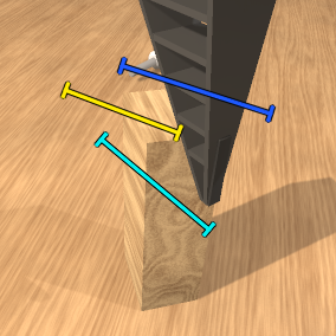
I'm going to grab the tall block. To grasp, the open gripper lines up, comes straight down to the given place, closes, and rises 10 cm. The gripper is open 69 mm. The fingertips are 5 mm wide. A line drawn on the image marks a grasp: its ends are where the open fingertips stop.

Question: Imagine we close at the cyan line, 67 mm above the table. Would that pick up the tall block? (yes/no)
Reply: yes
